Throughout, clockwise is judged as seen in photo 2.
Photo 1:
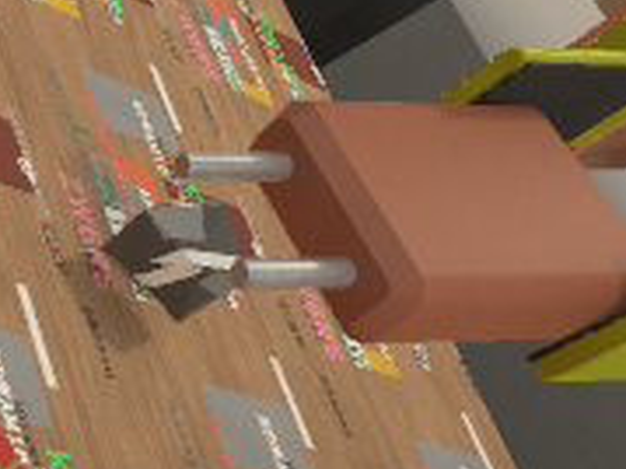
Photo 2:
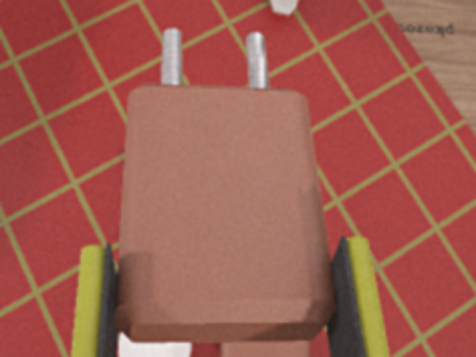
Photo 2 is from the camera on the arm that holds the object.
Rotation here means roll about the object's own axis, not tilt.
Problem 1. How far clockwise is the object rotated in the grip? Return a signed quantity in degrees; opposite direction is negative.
5

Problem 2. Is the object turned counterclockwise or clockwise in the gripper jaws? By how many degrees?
clockwise, 5 deg
